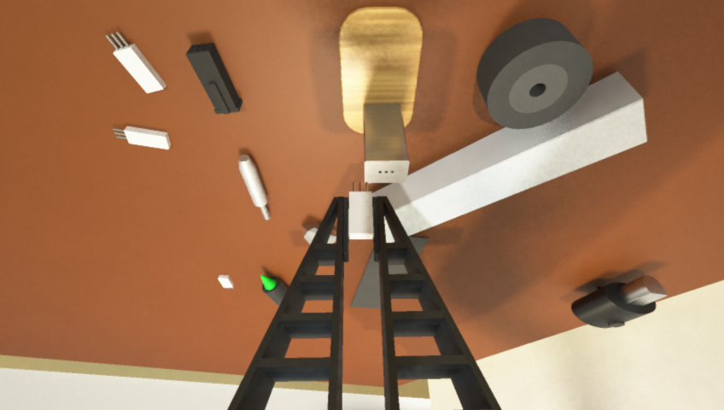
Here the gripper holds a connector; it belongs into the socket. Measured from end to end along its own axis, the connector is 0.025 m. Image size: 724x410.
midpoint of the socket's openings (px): (386, 172)
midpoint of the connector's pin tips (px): (360, 182)
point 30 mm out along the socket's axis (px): (391, 232)
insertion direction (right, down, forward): [-0.01, -0.78, 0.62]
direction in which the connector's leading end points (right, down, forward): [-0.01, -0.78, 0.62]
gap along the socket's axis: 7.8 mm
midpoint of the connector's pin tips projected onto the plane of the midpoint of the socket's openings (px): (360, 168)
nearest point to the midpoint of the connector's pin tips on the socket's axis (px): (387, 186)
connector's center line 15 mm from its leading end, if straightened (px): (360, 212)

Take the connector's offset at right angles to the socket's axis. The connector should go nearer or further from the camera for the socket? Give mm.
Further, 2.9 mm.

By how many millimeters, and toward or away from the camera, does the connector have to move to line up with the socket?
2.9 mm away from the camera.

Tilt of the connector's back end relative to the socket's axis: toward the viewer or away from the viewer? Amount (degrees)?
0°

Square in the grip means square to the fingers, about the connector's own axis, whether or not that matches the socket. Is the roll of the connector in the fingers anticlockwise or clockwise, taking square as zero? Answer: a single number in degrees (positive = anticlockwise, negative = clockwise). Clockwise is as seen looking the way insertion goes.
-2
